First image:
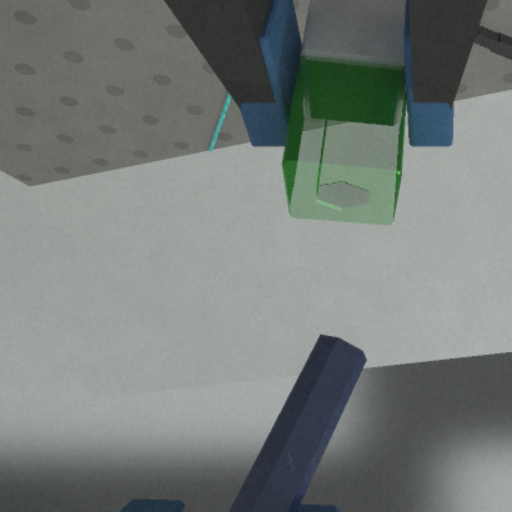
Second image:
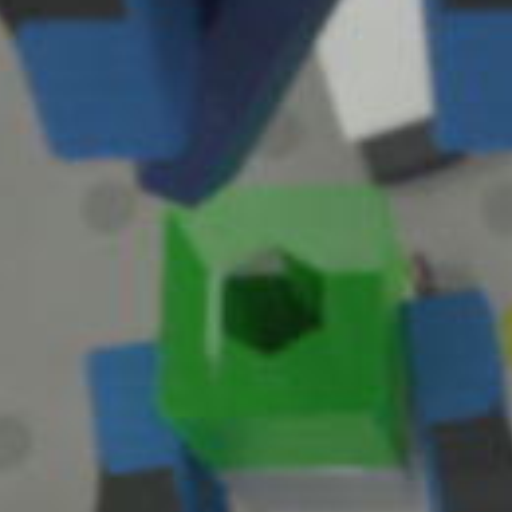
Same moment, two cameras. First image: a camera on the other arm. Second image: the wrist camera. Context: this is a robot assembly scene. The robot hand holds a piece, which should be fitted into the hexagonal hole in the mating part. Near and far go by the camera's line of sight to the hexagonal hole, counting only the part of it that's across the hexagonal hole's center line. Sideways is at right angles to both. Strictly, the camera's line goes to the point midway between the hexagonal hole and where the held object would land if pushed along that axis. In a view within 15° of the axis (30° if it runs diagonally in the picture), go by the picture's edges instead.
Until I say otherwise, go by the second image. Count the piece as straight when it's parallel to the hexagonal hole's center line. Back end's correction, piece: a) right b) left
b
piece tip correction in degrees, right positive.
18
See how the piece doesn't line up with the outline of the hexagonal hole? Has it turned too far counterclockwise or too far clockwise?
counterclockwise
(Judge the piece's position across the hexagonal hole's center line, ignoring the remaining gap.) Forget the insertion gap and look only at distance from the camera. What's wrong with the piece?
Too far from the camera.
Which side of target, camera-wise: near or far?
Far.
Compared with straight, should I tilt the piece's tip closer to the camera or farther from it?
Closer to the camera.
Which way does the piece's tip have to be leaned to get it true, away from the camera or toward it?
Toward
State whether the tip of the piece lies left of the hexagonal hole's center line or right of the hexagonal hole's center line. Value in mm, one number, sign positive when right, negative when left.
-1
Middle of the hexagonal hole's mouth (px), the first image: [341, 197]
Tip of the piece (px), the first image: [343, 347]
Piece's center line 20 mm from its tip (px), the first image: [281, 474]
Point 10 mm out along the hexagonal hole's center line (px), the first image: [335, 250]
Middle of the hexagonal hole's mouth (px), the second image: [271, 298]
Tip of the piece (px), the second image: [182, 156]
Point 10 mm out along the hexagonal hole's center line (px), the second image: [251, 262]
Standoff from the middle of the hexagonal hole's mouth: 25 mm
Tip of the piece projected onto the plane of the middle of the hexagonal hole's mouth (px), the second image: [239, 259]
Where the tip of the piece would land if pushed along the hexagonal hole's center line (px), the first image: [357, 207]
